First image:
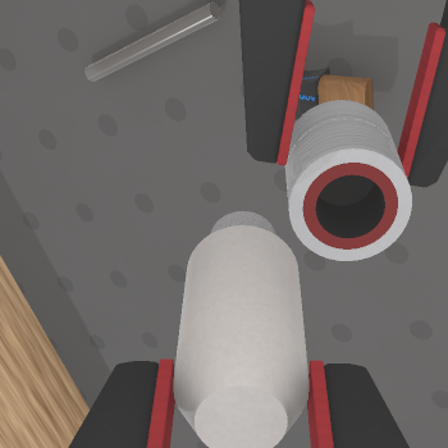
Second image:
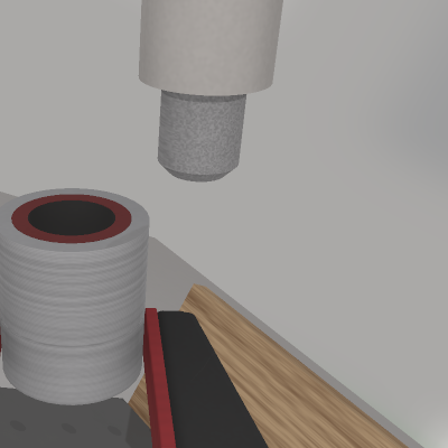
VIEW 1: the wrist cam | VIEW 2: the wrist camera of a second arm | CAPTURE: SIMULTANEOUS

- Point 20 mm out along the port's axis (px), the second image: (70, 78)
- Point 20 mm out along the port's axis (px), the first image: (362, 260)
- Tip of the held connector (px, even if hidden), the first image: (243, 236)
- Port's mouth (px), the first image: (350, 207)
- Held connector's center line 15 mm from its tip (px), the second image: (205, 71)
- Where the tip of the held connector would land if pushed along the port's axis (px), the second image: (194, 199)
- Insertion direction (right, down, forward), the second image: [-0.01, 0.86, 0.50]
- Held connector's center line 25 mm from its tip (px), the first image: (242, 310)
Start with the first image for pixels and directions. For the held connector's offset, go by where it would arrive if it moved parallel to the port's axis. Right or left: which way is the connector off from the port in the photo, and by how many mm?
Left, 20 mm
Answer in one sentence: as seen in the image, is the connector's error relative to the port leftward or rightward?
Its error is leftward.
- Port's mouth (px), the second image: (71, 217)
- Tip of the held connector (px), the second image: (197, 171)
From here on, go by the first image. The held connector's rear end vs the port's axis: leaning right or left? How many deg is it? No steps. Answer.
0°
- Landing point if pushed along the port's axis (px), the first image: (243, 225)
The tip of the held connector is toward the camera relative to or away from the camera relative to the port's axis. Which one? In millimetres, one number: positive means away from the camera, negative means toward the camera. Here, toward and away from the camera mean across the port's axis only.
+1
